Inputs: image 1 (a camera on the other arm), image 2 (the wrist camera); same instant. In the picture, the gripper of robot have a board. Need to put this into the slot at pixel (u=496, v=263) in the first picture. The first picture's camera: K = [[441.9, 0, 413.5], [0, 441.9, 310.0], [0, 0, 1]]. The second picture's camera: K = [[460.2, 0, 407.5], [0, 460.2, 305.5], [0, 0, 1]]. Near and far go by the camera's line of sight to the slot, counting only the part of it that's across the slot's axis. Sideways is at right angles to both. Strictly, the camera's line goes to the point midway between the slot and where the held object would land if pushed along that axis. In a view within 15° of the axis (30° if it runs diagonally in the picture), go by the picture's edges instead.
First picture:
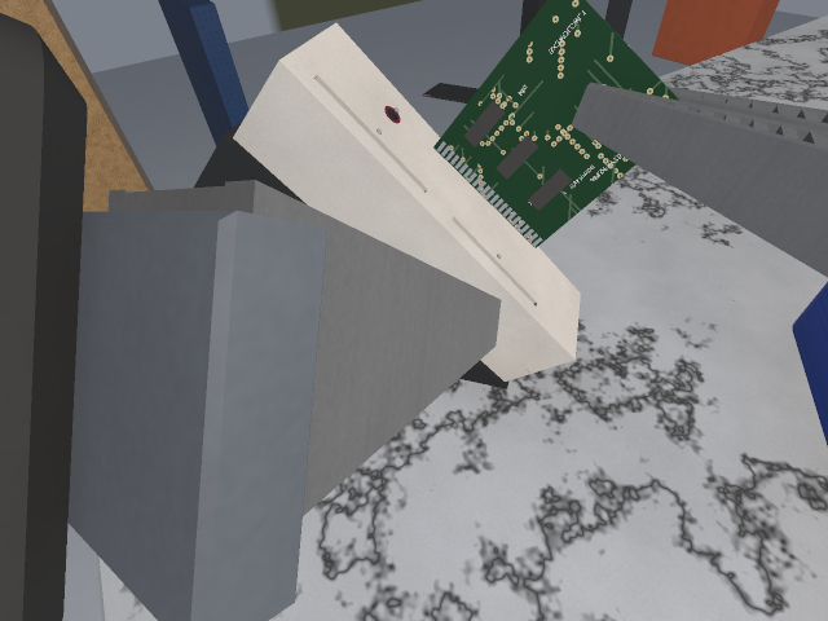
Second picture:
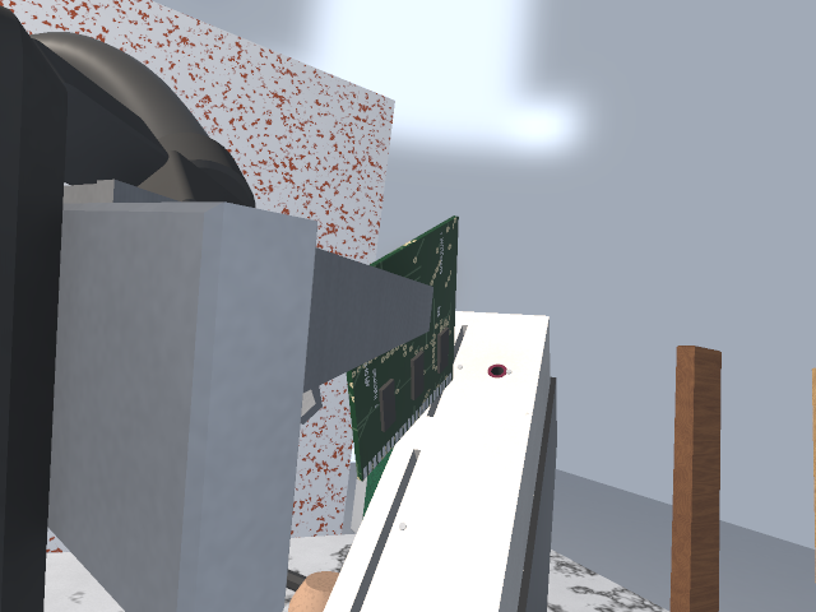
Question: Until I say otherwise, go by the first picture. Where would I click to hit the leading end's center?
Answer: (485, 198)
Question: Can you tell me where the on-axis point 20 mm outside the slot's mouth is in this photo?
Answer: (542, 238)
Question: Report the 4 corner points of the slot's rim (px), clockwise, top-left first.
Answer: (453, 215), (536, 302), (536, 306), (451, 219)
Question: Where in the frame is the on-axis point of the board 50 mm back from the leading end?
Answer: (614, 64)
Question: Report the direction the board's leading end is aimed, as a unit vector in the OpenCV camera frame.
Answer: [-0.57, 0.53, 0.63]
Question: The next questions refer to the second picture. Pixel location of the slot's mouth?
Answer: (388, 523)
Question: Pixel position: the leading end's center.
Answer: (411, 423)
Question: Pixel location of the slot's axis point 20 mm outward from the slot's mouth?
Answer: (371, 478)
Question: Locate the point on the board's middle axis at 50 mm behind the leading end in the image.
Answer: (407, 263)
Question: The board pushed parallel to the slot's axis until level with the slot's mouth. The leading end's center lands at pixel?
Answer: (419, 453)
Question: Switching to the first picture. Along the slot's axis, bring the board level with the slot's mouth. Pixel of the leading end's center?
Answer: (456, 218)
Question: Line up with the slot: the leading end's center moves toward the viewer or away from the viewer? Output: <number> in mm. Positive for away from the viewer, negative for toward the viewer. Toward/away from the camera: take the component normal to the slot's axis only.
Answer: 8.0
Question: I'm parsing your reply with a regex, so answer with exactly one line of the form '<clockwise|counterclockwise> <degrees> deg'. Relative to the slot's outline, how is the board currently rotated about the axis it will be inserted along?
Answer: clockwise 13 deg
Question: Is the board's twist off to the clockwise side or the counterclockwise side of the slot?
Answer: clockwise
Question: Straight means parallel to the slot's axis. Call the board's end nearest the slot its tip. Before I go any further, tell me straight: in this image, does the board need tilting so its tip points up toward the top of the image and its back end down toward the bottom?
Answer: Yes
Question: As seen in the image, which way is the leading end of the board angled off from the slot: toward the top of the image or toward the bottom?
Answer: bottom
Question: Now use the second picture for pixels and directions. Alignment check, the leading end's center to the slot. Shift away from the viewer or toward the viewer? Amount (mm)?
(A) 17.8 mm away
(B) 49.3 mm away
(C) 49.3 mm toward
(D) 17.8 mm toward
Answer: D
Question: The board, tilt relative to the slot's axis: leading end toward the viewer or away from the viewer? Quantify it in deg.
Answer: toward, 3 deg
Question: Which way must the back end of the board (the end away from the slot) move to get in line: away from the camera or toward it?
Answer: Toward it
